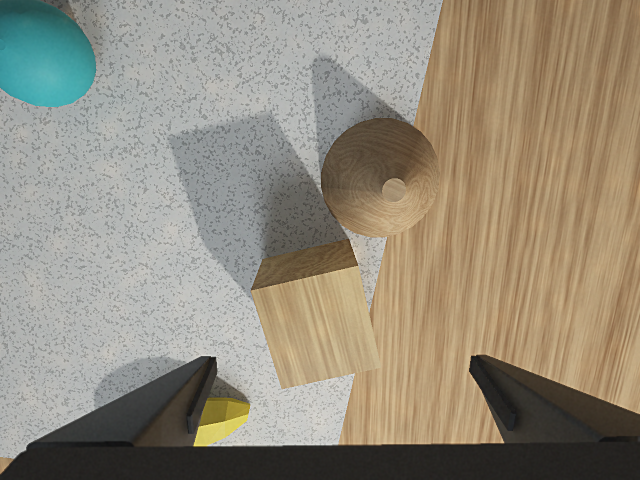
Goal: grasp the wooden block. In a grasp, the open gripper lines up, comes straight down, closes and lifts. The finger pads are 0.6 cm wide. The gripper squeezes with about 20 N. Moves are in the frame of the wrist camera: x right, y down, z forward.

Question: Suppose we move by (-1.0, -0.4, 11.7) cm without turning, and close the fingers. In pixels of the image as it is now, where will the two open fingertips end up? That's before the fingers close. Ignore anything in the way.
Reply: (253, 293) and (378, 293)

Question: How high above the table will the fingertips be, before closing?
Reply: 1.3 cm

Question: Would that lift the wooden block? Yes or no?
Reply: Yes

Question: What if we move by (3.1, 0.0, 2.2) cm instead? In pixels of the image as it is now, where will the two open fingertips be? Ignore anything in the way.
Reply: (320, 344) and (531, 343)

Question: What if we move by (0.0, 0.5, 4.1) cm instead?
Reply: (244, 344) and (430, 343)

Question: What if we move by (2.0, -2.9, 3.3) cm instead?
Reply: (291, 260) and (485, 260)

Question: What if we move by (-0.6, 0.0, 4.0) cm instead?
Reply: (228, 332) and (416, 331)

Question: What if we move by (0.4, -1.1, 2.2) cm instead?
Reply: (246, 314) and (457, 314)

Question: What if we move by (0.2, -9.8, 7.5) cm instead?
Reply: (261, 116) and (414, 117)

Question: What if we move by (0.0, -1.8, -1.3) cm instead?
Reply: (204, 310) and (487, 310)
